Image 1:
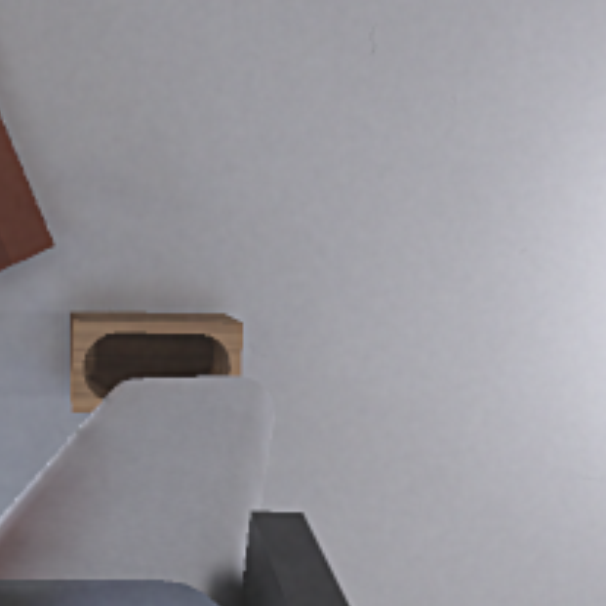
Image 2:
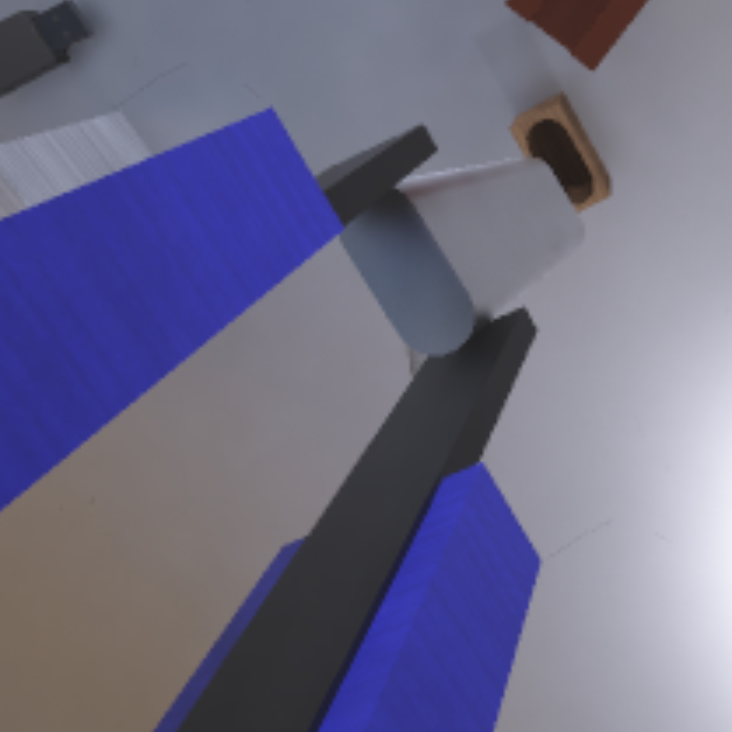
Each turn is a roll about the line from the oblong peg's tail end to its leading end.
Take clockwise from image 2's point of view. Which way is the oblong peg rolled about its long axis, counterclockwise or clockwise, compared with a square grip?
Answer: Counterclockwise
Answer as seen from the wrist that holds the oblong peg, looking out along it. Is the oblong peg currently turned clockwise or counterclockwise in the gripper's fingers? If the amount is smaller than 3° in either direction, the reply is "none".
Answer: Counterclockwise
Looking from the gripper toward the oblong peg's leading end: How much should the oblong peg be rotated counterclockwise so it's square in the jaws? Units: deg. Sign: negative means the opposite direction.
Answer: -6
